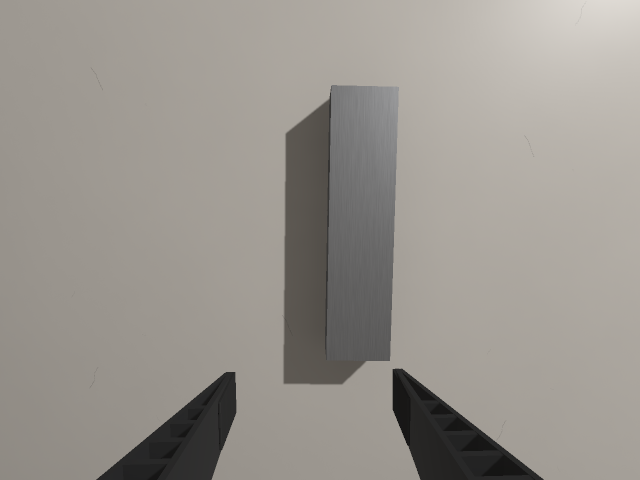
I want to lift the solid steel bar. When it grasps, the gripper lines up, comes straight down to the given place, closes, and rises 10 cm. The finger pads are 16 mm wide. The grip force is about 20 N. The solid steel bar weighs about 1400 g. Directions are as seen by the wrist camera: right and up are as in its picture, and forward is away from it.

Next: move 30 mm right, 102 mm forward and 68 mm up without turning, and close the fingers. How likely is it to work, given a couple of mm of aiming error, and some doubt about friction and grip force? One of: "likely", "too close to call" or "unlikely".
likely

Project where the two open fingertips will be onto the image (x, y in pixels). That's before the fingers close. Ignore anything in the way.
(316, 224) and (406, 223)

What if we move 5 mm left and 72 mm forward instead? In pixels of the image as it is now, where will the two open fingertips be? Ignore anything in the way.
(256, 339) and (358, 337)

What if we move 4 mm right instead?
(245, 392) and (401, 389)

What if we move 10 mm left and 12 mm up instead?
(209, 360) and (365, 357)

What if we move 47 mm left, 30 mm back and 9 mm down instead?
(55, 465) and (256, 460)
